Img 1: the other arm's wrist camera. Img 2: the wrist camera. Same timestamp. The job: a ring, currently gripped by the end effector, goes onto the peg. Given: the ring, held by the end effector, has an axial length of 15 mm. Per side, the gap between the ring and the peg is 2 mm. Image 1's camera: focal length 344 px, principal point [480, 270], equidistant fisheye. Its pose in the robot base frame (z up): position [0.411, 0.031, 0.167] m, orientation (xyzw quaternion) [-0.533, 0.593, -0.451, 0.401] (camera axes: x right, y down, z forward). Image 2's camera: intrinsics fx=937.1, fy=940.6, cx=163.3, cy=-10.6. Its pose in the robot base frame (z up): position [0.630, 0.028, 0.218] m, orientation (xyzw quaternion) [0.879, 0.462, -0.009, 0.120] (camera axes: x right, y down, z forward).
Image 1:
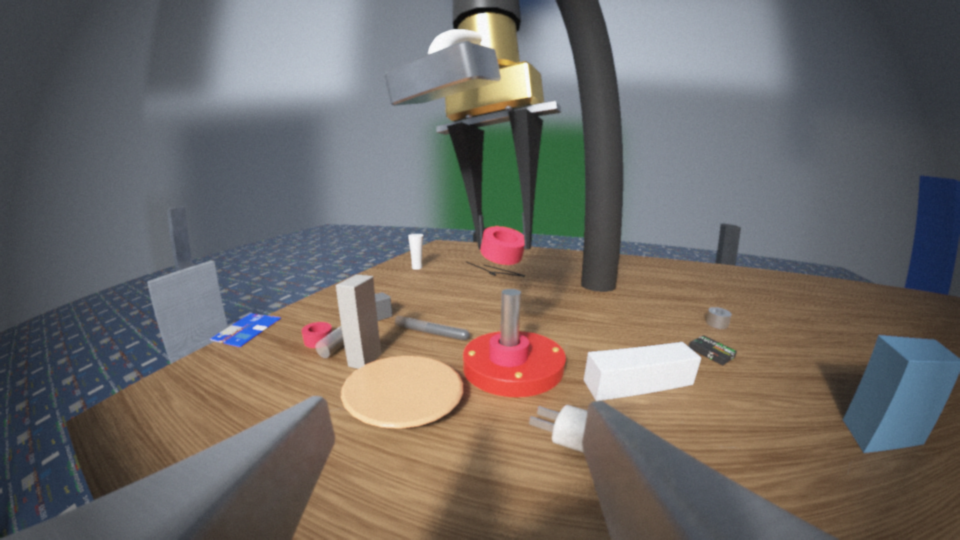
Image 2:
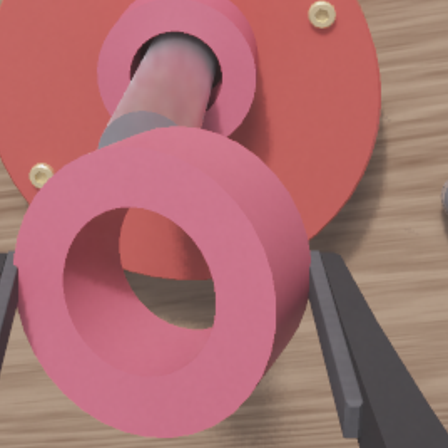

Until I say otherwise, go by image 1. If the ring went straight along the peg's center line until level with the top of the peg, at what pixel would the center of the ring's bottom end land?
[500, 289]
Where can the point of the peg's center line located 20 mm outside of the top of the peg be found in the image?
[512, 267]
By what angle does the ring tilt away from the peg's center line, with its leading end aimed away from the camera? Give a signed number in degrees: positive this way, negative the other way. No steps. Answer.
+16
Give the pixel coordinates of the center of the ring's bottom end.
[501, 253]
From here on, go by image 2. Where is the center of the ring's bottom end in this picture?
[186, 254]
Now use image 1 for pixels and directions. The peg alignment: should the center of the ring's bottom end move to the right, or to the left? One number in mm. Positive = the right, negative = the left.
+8.7
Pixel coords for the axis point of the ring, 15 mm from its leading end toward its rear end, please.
[505, 236]
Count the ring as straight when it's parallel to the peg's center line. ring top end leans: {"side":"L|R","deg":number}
{"side":"R","deg":11}
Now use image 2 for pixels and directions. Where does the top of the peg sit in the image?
[144, 156]
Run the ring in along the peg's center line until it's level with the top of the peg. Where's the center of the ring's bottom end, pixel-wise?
[205, 165]
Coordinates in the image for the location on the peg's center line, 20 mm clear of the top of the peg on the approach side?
[123, 209]
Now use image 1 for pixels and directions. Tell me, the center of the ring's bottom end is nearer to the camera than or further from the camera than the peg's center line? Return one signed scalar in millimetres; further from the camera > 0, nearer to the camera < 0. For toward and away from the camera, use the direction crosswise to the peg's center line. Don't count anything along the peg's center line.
+5.1
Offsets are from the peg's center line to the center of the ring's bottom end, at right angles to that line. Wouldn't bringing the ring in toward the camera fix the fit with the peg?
Yes
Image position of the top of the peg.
[511, 292]
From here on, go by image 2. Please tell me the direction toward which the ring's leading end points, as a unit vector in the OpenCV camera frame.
[0.40, -0.02, 0.92]
